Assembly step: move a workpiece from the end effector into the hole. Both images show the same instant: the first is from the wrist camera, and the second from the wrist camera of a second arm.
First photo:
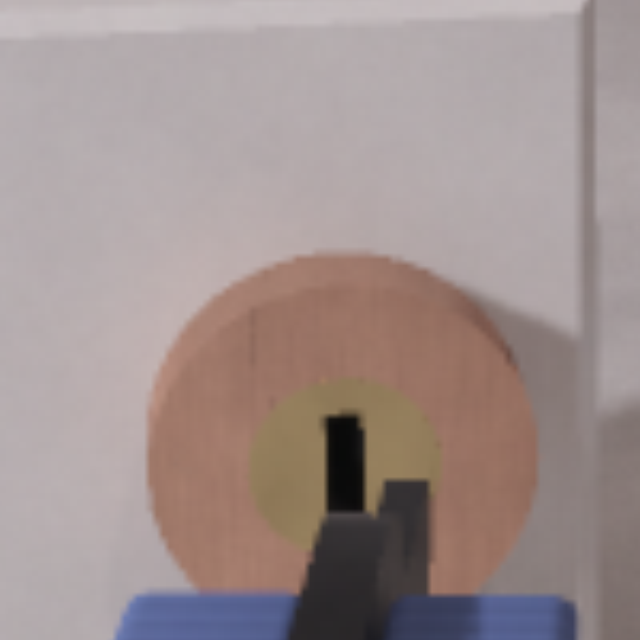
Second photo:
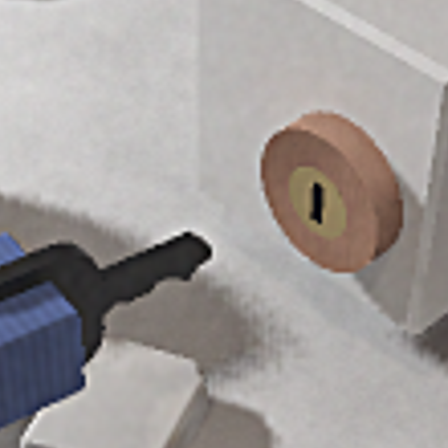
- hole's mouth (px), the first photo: (345, 468)
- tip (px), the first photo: (412, 523)
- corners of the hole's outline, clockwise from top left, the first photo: (324, 415), (362, 412), (366, 520), (328, 523)
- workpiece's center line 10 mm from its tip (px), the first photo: (397, 591)
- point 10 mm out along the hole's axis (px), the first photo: (355, 523)
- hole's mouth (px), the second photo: (317, 202)
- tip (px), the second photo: (207, 248)
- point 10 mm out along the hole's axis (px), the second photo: (280, 227)
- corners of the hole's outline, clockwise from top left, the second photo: (313, 180), (324, 187), (321, 224), (310, 217)
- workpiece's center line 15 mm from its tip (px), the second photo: (134, 280)
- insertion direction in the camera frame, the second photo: [0.71, -0.55, 0.43]
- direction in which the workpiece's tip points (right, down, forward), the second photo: [0.83, -0.43, 0.36]
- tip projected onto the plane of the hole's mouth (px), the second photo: (330, 166)
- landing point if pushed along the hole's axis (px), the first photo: (372, 346)

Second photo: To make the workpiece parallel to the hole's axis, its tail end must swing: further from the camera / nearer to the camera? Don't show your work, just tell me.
nearer

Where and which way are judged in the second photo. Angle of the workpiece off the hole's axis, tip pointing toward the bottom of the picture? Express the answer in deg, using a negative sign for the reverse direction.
9

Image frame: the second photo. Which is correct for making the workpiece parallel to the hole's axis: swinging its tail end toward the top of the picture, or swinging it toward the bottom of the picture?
down

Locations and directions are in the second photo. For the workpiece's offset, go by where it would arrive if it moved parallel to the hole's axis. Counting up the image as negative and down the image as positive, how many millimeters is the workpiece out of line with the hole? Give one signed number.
-4.1 mm

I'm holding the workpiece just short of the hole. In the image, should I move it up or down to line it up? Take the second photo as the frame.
down

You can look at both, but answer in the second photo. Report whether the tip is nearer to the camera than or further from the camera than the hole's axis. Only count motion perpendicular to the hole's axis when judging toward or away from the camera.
nearer

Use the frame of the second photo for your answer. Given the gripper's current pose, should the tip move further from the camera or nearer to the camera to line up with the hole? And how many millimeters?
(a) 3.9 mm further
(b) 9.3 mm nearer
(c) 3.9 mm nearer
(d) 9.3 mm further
d
